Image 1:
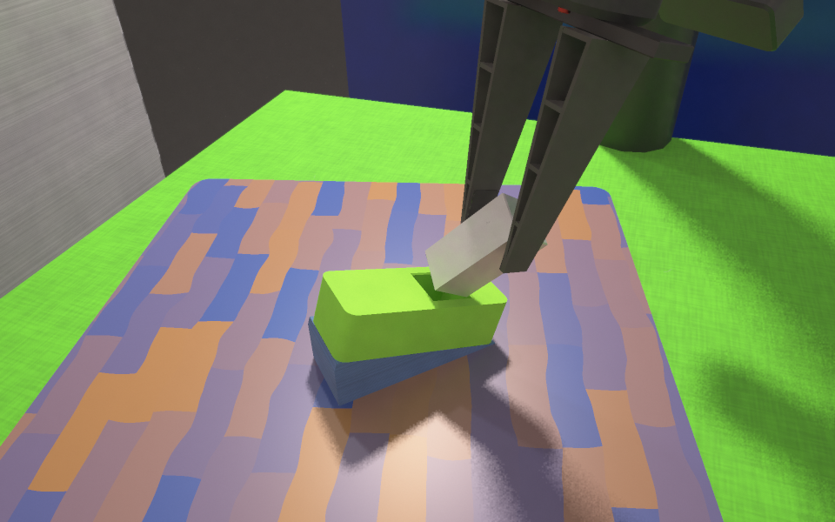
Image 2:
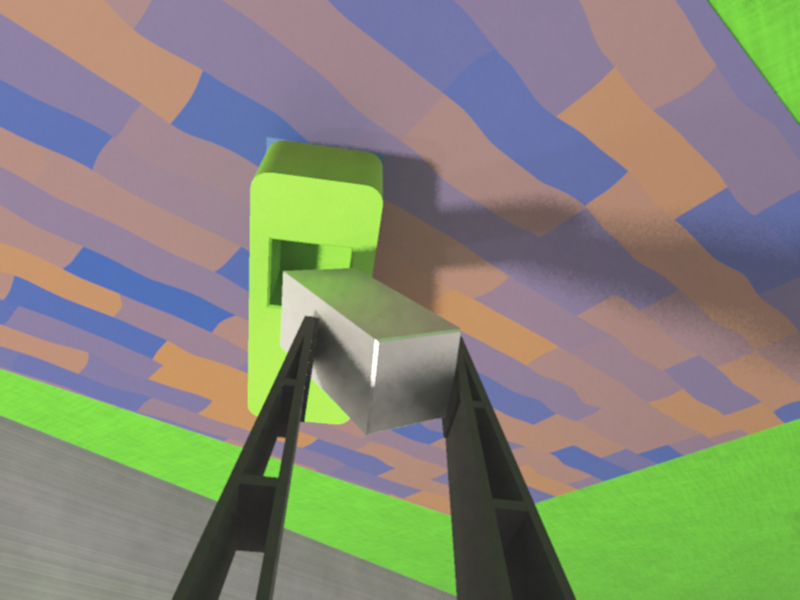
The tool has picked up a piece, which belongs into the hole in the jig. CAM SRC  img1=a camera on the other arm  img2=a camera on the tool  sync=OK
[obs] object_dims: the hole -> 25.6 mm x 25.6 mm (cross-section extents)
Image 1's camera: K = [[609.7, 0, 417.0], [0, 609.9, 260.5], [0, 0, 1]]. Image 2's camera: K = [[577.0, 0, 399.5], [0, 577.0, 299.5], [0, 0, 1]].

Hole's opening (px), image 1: [442, 285]
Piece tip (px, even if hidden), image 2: [317, 305]
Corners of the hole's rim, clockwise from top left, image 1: [412, 274], [449, 272], [472, 297], [434, 300]
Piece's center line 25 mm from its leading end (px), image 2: [352, 333]
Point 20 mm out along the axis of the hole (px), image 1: [452, 254]
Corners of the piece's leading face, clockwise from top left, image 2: [284, 272], [352, 268], [346, 335], [281, 342]
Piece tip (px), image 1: [445, 274]
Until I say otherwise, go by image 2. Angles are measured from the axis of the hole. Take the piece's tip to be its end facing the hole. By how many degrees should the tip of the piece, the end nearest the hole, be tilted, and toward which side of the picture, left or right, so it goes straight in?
26° to the right
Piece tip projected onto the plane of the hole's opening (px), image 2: [320, 288]
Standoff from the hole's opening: 10 mm
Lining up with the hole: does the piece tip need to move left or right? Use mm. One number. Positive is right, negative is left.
-4
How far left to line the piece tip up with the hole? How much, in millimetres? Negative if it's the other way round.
4
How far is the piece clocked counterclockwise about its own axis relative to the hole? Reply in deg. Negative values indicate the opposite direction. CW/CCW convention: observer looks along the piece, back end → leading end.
-2
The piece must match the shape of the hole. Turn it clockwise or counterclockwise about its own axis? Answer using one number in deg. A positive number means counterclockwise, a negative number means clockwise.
2
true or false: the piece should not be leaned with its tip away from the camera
true
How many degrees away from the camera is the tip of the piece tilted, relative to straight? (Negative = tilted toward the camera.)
19°
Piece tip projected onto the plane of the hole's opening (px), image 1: [440, 289]
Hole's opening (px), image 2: [309, 278]
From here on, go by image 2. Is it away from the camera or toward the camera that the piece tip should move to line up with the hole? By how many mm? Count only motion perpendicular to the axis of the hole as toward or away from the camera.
3 mm toward
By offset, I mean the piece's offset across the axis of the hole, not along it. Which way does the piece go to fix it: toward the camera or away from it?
Toward the camera, 3 mm.
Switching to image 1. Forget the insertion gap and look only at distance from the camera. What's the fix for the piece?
Move it away from the camera.
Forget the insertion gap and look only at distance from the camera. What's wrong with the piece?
Too close to the camera.
